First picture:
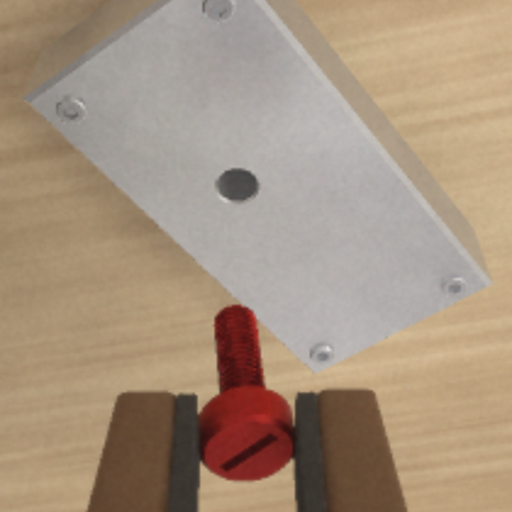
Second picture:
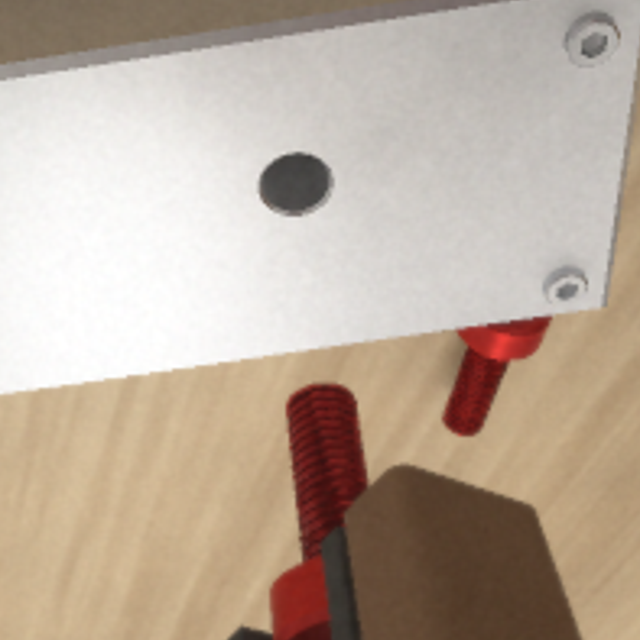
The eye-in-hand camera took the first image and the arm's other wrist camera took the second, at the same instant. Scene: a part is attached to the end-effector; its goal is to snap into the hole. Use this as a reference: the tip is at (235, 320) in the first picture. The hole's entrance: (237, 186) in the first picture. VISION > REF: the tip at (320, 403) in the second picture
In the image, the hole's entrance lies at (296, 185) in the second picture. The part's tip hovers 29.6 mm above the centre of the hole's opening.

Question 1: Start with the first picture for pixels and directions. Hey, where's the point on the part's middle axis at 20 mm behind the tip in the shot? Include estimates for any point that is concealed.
(247, 436)
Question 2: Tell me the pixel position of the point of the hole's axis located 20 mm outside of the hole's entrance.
(236, 268)
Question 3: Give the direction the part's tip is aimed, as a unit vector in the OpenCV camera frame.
[-0.10, -0.51, 0.85]
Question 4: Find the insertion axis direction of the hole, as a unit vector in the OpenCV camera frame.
[-0.03, -0.56, 0.83]
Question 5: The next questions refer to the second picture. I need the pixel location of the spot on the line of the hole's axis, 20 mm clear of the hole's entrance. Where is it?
(316, 326)
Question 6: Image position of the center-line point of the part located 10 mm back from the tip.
(333, 504)
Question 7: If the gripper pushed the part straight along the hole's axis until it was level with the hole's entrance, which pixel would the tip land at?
(290, 181)
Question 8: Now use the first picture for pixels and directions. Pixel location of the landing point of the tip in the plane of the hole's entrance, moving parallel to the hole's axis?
(236, 190)
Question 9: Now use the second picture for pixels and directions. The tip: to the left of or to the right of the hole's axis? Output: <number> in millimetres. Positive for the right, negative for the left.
-0.5
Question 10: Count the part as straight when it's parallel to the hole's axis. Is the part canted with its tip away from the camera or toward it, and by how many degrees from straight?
Tip toward the camera, 5°
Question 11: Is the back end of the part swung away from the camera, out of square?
Yes
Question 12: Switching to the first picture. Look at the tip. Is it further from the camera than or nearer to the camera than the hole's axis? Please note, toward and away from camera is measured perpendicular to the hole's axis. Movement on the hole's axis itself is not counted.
Further
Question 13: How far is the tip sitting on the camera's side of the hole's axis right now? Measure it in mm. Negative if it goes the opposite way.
-0.8
